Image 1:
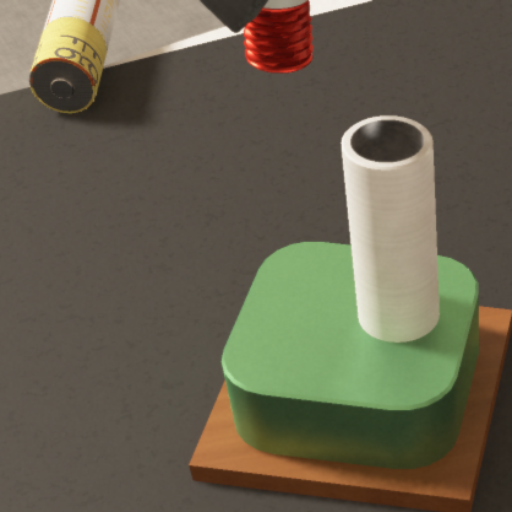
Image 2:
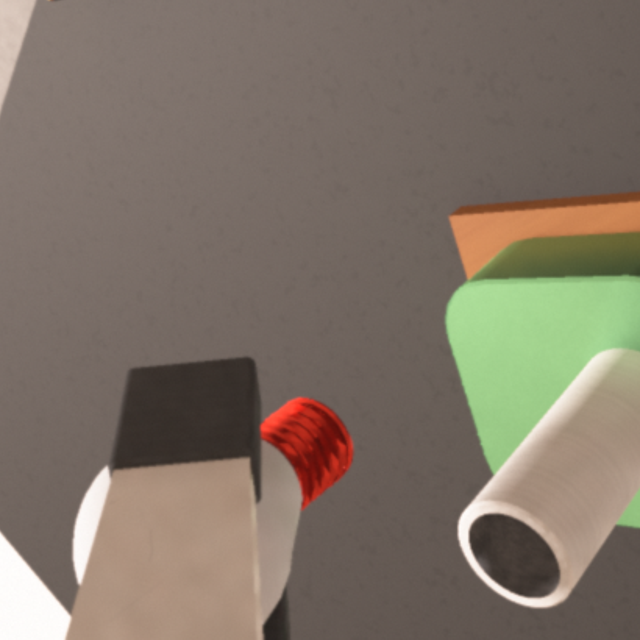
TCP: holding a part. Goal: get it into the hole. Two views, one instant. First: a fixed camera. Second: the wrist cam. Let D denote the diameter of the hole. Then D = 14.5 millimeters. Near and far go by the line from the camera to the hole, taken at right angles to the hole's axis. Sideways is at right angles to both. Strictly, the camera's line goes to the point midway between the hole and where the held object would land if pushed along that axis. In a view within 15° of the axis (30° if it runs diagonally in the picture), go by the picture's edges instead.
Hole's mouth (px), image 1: [387, 140]
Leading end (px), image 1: [279, 58]
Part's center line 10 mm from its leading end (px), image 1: [276, 12]
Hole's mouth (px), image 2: [512, 555]
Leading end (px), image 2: [318, 437]
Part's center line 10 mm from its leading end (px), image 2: [279, 467]
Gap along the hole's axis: 3.4 mm
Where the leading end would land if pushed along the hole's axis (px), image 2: [330, 425]
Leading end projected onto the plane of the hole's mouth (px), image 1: [281, 73]

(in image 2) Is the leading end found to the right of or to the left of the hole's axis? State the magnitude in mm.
32.1 mm left

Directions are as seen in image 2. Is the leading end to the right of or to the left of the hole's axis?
Left

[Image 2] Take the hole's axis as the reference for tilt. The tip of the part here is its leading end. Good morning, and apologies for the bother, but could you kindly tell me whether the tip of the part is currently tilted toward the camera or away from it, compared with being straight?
Away

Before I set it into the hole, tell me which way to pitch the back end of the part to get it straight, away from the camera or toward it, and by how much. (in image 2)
Away from the camera by 5°

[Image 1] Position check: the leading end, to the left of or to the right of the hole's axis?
Left

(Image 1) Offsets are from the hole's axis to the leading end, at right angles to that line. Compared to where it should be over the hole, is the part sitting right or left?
left

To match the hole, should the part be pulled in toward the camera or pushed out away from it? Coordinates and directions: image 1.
Pulled in

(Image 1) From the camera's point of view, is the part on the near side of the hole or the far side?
The far side.
